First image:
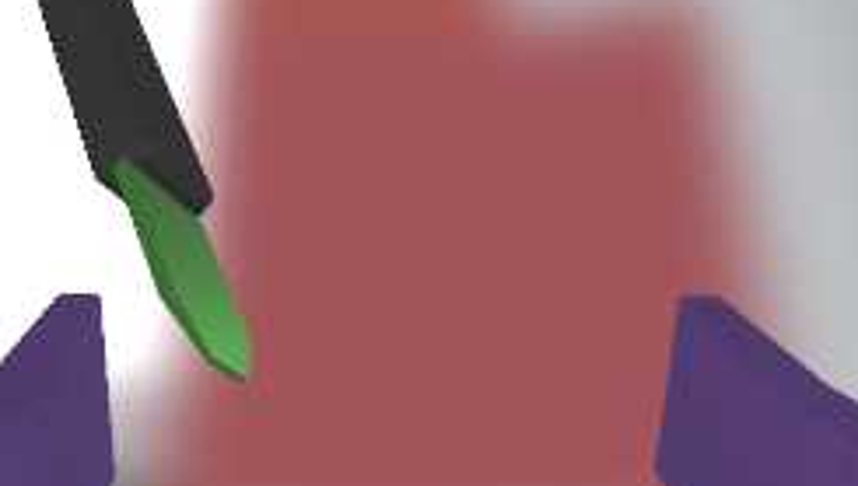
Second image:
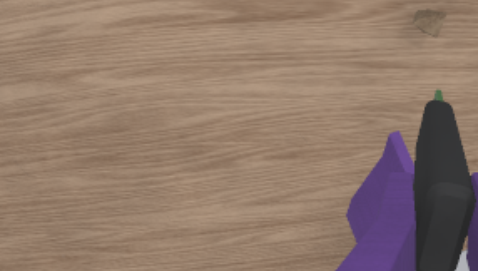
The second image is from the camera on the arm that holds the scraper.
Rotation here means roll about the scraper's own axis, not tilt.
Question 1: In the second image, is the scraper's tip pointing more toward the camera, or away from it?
Away

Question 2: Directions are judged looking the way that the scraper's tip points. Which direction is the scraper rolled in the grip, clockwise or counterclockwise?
Clockwise

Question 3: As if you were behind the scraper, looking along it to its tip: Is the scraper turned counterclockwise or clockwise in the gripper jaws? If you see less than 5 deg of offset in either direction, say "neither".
Clockwise

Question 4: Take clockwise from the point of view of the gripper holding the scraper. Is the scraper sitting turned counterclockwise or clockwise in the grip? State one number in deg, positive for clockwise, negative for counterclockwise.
12
